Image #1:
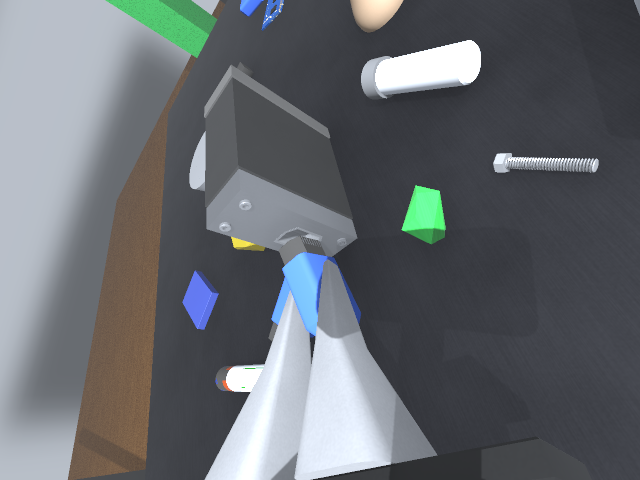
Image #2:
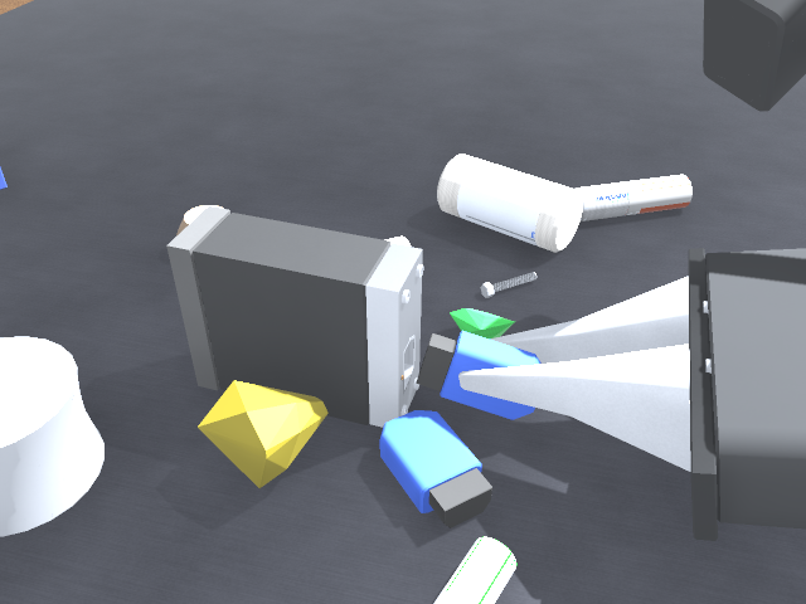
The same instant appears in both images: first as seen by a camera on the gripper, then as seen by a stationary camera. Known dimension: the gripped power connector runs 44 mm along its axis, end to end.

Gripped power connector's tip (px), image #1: (301, 245)
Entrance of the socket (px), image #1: (301, 239)
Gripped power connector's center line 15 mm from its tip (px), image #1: (313, 273)
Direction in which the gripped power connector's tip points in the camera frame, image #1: [-0.38, -0.81, 0.45]
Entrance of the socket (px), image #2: (409, 362)
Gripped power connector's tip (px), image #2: (424, 355)
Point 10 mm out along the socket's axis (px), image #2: (435, 367)
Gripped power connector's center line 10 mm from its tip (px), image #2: (451, 363)
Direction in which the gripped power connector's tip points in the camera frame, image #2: [-0.95, -0.30, 0.04]
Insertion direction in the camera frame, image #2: [-0.95, -0.19, 0.24]
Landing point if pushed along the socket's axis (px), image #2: (411, 352)
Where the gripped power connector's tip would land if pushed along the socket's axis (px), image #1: (299, 235)
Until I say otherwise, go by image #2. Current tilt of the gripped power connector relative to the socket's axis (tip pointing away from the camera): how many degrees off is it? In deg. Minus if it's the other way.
-12
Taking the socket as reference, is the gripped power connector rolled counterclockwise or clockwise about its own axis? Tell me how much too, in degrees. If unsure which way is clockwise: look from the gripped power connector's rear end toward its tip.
5° clockwise
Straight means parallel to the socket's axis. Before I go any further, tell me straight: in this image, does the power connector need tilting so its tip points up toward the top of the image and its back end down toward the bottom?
No
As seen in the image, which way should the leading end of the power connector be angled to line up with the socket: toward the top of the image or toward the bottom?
bottom
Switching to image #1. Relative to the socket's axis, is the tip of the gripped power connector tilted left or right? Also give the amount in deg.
12° left
